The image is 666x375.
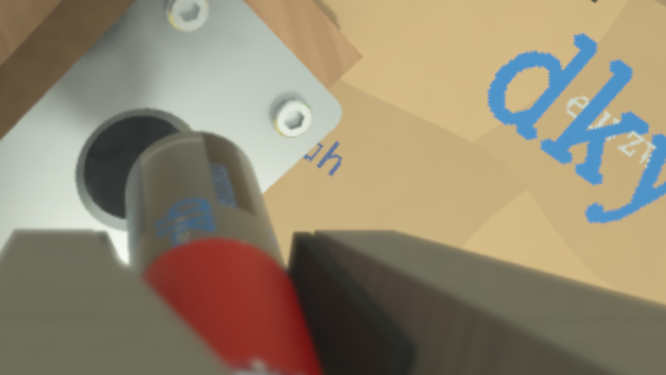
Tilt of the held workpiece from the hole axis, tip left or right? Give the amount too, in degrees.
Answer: 10° right
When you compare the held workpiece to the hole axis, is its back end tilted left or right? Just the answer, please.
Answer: Left
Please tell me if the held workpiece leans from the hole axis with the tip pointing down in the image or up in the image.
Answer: Up
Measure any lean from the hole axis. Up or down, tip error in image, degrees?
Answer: Up 3°
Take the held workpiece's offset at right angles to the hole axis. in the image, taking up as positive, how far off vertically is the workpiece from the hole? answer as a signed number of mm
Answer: +5.5 mm
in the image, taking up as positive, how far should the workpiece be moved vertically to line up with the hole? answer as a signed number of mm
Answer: -5.5 mm
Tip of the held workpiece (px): x=190, y=190
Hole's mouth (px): x=139, y=171
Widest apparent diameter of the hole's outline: 113 px
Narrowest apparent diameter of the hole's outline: 101 px
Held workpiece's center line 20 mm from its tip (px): x=203, y=268
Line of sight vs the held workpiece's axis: 22°
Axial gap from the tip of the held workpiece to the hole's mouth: 0.0241 m
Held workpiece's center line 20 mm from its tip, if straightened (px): x=240, y=257
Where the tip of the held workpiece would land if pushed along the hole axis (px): x=146, y=132
